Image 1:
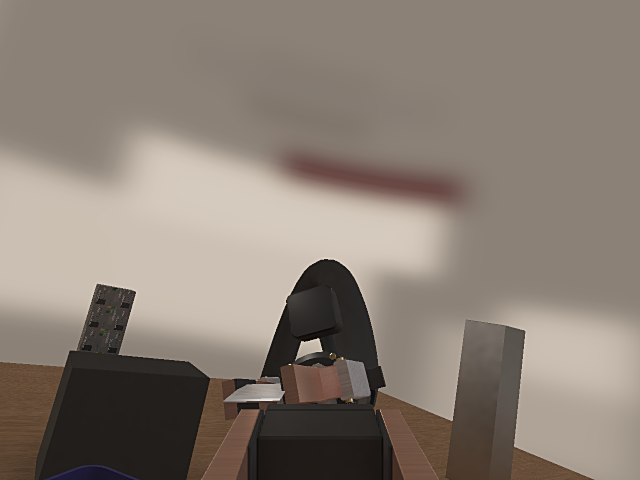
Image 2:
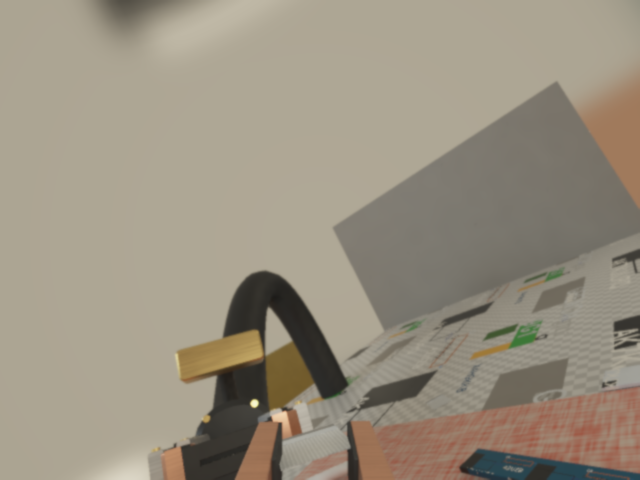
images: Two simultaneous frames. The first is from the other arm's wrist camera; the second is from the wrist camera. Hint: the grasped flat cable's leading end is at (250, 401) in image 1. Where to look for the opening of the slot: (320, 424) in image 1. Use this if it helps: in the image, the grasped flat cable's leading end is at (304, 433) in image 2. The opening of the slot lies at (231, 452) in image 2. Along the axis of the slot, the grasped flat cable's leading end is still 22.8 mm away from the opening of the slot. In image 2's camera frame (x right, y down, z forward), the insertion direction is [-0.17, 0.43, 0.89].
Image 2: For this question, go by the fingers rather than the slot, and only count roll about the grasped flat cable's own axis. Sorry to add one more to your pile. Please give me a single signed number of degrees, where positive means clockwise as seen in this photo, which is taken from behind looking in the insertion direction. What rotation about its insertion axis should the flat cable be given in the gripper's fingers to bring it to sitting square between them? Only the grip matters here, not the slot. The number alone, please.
13.5
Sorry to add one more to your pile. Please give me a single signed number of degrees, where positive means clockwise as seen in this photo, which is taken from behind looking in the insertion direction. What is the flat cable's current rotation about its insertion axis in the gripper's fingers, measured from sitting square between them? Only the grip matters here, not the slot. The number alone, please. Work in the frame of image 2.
-13.5
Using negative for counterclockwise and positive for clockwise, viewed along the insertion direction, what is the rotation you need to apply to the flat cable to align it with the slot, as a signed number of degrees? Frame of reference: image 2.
-1.8°
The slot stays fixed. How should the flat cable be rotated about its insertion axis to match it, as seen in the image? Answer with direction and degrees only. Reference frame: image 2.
counterclockwise 1.8 degrees
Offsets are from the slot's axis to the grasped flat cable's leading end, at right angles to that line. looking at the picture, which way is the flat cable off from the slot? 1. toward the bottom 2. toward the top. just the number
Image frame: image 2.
2
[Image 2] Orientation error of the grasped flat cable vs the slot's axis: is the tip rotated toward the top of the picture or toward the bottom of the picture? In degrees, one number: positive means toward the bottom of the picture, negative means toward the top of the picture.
-9.8
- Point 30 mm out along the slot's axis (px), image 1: (320, 392)
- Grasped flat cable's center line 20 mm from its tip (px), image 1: (260, 391)
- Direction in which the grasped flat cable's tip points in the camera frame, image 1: [-0.04, -0.16, -0.99]
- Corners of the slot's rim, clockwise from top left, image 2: (199, 460), (259, 440), (260, 444), (200, 465)
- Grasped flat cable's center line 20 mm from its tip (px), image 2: (311, 444)
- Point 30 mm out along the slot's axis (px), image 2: (227, 457)
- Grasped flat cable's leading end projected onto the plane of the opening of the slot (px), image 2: (297, 432)
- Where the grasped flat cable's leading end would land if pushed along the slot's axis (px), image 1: (239, 427)
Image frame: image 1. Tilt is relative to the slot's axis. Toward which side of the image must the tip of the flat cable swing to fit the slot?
Right
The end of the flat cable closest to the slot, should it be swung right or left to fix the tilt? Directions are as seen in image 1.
It should be swung right.
